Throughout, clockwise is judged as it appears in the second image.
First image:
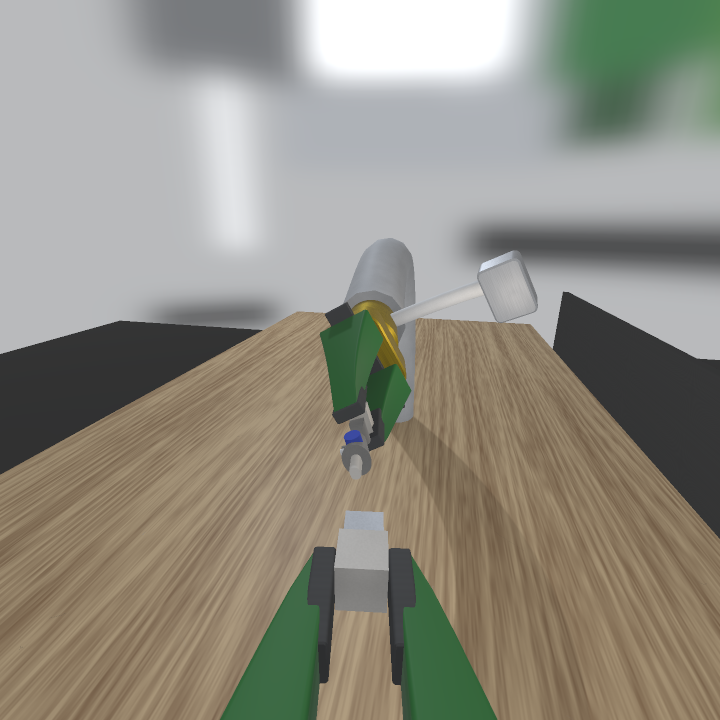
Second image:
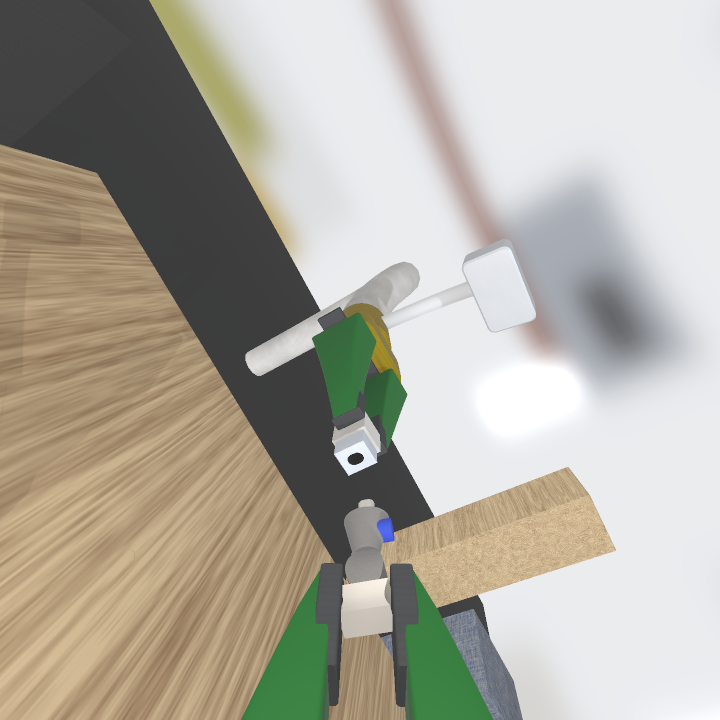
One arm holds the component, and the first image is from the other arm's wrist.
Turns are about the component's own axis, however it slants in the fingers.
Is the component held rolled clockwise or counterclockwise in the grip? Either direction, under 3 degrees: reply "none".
Counterclockwise
